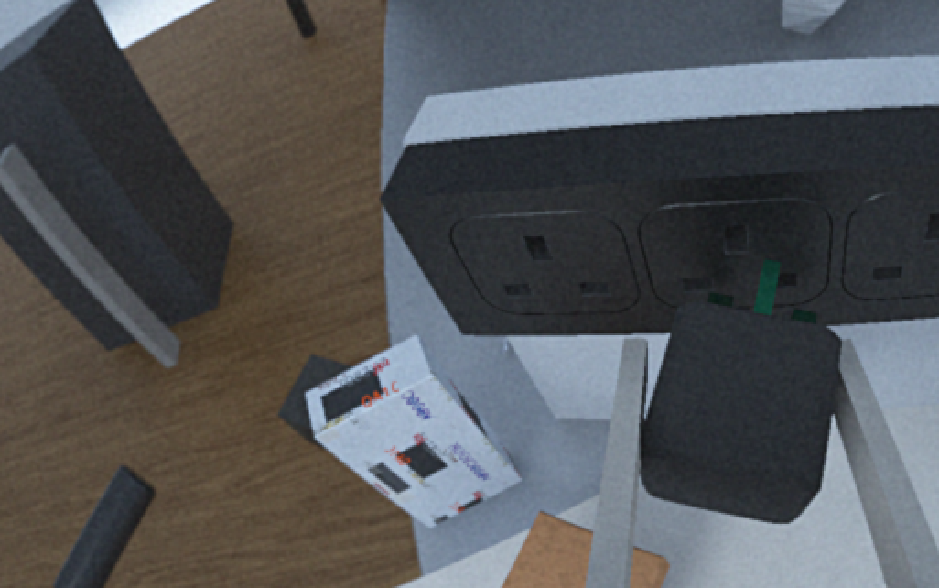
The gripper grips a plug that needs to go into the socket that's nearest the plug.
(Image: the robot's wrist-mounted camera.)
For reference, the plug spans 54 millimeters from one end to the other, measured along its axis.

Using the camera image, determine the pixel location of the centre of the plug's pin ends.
(767, 285)
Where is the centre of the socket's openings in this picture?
(737, 260)
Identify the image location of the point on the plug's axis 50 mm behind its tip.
(726, 478)
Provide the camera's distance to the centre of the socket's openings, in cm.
16.3 cm
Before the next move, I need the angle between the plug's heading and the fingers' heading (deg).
33°
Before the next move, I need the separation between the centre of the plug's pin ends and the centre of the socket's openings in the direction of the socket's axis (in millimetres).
6 mm
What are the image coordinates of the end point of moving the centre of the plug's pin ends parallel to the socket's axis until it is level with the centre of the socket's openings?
(766, 267)
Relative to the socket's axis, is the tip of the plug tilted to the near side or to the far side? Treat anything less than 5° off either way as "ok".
ok
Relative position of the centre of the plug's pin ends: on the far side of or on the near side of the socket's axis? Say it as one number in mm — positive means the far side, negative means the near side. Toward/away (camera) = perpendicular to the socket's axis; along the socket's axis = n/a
3
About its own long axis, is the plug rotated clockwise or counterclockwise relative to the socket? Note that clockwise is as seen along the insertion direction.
Clockwise
